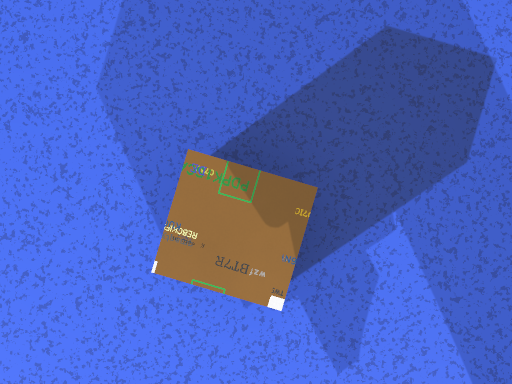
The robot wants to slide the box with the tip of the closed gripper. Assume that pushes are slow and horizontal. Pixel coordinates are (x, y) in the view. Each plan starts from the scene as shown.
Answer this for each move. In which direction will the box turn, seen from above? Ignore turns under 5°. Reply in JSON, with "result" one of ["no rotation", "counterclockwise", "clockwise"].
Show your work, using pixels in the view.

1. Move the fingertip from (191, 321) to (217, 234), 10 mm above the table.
Center of mass: (237, 227)
Looking along the push, its line passes 10 mm left of the center of mass.
Pushing on the left turns it clockwise.
Answer: {"result": "clockwise"}

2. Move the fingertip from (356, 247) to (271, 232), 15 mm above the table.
Center of mass: (237, 227)
The line of the push goes through the center of mass.
That leaves almost no lever to turn it.
Answer: {"result": "no rotation"}

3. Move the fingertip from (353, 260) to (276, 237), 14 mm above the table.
Center of mass: (237, 227)
The line of the push goes through the center of mass.
That leaves almost no lever to turn it.
Answer: {"result": "no rotation"}

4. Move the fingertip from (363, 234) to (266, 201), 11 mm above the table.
Center of mass: (237, 227)
Looking along the push, its line passes 18 mm right of the center of mass.
Pushing on the right turns it counterclockwise.
Answer: {"result": "counterclockwise"}

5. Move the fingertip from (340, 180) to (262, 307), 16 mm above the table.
Center of mass: (237, 227)
Looking along the push, its line passes 35 mm left of the center of mass.
Pushing on the left turns it clockwise.
Answer: {"result": "clockwise"}

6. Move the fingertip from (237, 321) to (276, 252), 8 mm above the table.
Center of mass: (237, 227)
Looking along the push, its line passes 26 mm right of the center of mass.
Pushing on the right turns it counterclockwise.
Answer: {"result": "counterclockwise"}

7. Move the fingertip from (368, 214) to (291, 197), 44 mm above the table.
Center of mass: (237, 227)
Looking along the push, its line passes 21 mm right of the center of mass.
Pushing on the right turns it counterclockwise.
Answer: {"result": "counterclockwise"}
